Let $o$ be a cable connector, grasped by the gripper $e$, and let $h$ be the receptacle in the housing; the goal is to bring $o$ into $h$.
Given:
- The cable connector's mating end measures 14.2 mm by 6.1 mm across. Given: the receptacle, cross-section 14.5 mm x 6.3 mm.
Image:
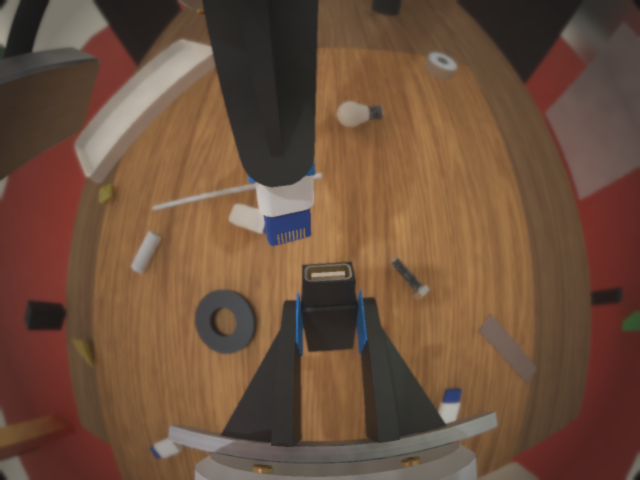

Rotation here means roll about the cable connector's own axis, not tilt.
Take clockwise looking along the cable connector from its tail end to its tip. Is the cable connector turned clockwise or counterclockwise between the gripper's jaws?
counterclockwise
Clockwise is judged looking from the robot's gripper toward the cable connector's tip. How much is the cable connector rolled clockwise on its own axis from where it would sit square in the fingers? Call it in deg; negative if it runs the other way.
-18.1
